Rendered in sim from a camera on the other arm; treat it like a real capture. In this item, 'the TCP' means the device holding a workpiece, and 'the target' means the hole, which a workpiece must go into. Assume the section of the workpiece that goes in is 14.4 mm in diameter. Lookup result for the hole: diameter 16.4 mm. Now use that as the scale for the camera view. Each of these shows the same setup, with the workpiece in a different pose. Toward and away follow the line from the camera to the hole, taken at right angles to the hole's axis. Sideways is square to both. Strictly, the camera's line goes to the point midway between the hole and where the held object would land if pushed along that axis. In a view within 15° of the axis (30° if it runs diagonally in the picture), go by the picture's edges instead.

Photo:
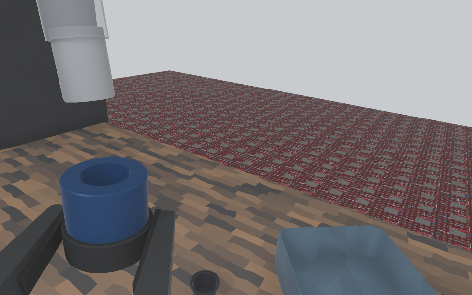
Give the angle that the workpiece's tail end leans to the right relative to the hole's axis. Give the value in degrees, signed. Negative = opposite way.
-5.5
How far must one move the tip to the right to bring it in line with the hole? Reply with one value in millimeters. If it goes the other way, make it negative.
2
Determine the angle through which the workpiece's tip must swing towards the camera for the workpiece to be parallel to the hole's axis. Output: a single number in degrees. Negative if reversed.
-9.4
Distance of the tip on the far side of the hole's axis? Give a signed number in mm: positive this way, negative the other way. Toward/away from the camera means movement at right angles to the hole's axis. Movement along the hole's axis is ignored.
0
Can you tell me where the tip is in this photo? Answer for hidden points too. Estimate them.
[90, 98]
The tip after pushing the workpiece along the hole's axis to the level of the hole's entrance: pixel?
[97, 174]

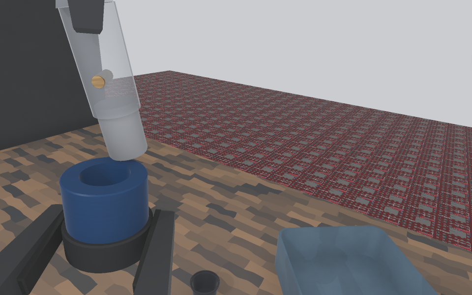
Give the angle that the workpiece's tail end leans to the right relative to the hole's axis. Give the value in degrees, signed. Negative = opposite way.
-11.2
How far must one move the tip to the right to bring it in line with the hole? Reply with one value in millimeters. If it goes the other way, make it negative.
-8
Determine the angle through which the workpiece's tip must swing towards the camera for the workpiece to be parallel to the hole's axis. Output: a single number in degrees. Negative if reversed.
0.8
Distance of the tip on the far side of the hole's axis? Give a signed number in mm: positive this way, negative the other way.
14
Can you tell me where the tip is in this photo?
[129, 151]
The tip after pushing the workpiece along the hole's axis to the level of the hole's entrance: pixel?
[129, 155]

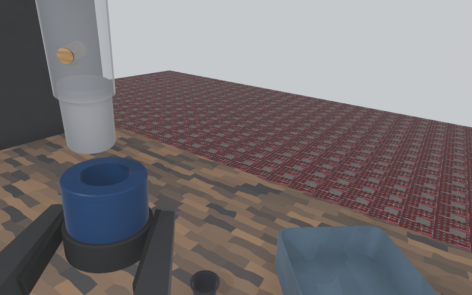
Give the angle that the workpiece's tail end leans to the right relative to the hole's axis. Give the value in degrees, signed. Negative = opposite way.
-1.6
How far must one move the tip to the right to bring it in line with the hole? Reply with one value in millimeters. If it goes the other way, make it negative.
3
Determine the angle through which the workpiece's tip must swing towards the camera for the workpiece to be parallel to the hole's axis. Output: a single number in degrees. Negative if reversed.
7.0
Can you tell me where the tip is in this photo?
[92, 142]
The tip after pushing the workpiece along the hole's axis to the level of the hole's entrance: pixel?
[95, 174]

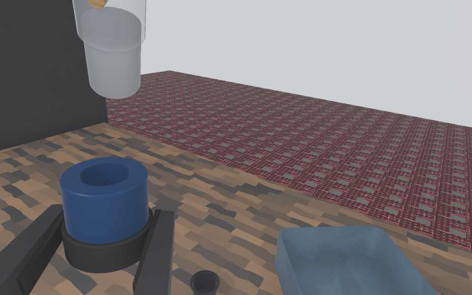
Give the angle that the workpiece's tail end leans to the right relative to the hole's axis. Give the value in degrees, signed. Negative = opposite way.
-0.7
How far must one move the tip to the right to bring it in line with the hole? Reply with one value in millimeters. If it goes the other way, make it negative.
-5
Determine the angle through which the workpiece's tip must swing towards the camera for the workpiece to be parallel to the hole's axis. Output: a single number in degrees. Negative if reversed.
28.1
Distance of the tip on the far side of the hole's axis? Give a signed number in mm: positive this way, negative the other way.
-2
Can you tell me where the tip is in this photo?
[115, 83]
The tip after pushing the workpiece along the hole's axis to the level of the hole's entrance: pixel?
[121, 175]

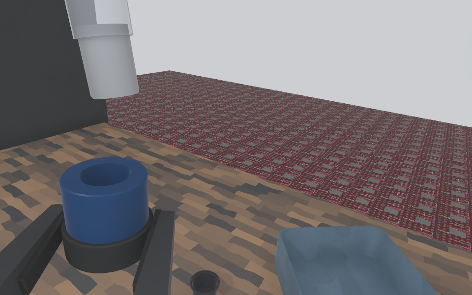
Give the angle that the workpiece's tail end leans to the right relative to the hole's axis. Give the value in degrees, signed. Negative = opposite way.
-7.2
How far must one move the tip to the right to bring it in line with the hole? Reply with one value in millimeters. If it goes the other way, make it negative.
-5
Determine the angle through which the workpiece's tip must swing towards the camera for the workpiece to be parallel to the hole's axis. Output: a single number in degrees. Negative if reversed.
-8.0
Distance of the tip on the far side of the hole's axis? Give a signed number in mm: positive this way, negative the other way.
0
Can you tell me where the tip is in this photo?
[115, 94]
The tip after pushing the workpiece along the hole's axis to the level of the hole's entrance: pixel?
[120, 172]

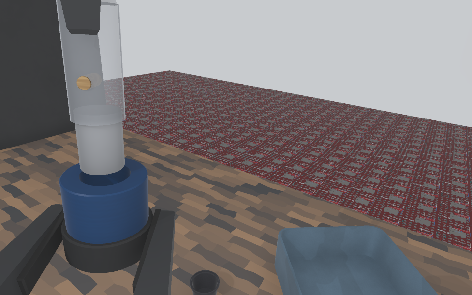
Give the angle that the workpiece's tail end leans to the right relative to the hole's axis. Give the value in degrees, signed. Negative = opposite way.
-0.1
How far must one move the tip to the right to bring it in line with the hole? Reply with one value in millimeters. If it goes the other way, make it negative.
1
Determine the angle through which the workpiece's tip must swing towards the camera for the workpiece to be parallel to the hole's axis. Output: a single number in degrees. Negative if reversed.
-3.1
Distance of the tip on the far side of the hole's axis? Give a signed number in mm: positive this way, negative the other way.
3
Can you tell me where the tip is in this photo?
[103, 166]
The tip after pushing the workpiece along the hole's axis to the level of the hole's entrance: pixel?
[103, 169]

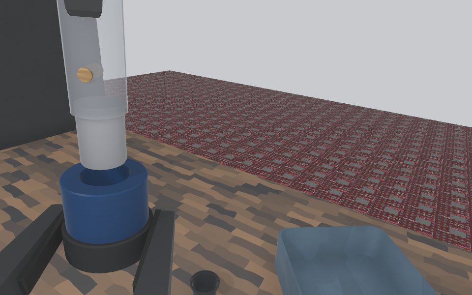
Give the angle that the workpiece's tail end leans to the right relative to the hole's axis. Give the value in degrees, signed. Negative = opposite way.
0.0
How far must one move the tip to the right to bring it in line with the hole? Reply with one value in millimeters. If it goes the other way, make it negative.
0
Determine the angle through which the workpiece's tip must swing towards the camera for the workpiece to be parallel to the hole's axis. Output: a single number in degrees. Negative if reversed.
0.0
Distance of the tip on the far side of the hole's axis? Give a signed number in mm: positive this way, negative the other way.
0
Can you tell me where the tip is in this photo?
[104, 160]
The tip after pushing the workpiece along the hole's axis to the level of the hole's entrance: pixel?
[105, 173]

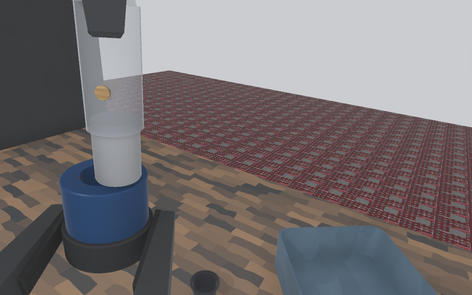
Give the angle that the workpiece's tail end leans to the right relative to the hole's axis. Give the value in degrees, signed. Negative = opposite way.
0.0
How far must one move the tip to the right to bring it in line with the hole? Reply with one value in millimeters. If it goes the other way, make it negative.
-4
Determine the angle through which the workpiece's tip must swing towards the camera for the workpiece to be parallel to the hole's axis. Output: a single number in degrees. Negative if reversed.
0.0
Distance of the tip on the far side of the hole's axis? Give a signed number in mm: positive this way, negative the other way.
-5
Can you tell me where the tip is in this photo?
[119, 176]
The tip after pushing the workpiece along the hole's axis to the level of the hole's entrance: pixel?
[119, 179]
